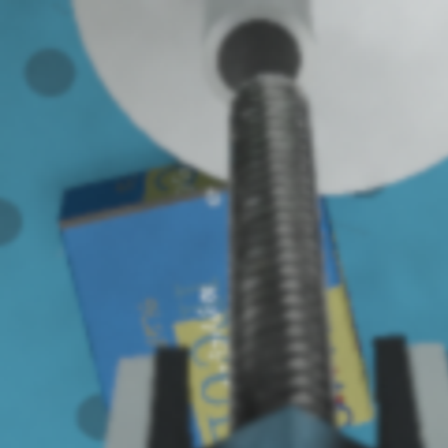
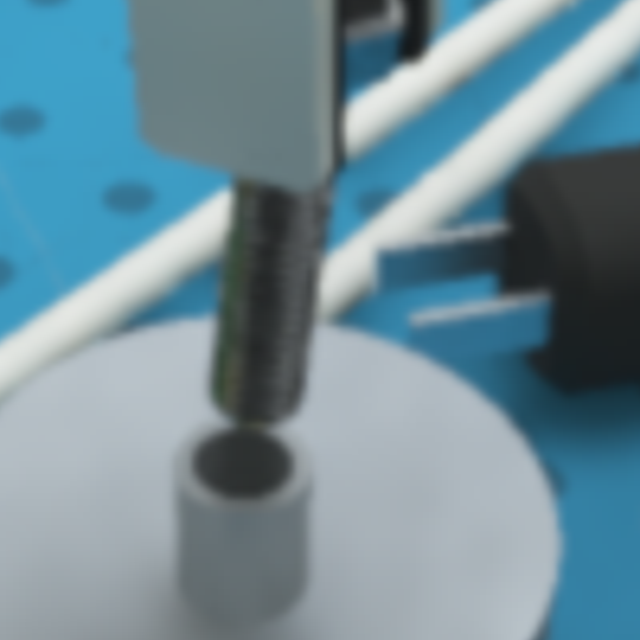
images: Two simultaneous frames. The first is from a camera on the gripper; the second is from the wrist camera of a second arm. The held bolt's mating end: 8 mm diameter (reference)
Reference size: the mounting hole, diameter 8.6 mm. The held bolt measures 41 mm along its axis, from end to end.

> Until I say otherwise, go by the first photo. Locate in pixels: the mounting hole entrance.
[259, 59]
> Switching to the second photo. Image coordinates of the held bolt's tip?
[254, 397]
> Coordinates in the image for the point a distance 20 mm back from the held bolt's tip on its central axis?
[280, 208]
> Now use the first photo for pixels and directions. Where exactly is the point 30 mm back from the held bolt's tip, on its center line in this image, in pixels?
[283, 419]
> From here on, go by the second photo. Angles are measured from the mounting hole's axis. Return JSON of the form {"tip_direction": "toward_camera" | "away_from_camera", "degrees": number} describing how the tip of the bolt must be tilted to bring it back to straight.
{"tip_direction": "toward_camera", "degrees": 2}
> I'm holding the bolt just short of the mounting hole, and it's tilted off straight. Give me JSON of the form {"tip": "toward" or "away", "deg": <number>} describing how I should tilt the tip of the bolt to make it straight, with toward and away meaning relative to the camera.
{"tip": "toward", "deg": 2}
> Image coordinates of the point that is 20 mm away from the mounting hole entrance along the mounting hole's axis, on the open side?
[244, 276]
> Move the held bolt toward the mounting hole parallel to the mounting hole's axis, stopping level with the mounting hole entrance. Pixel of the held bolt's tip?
[254, 458]
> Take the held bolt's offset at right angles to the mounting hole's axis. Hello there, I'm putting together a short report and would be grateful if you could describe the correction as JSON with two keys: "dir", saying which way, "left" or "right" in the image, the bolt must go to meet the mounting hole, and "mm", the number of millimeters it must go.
{"dir": "left", "mm": 0.9}
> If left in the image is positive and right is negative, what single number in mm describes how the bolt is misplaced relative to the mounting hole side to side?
-0.9 mm
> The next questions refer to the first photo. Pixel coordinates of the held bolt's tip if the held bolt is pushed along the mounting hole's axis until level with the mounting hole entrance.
[267, 65]
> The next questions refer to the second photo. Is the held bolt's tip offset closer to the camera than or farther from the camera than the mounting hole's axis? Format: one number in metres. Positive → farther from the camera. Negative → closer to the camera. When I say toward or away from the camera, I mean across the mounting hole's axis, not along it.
0.0005
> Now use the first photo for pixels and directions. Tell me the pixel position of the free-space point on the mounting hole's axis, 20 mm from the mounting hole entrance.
[262, 204]
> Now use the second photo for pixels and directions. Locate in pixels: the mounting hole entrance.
[243, 462]
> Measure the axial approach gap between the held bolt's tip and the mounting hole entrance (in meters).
0.0069 m
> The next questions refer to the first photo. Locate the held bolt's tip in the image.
[269, 110]
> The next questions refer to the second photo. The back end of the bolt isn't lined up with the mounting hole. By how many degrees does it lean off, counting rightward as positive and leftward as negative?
+5°
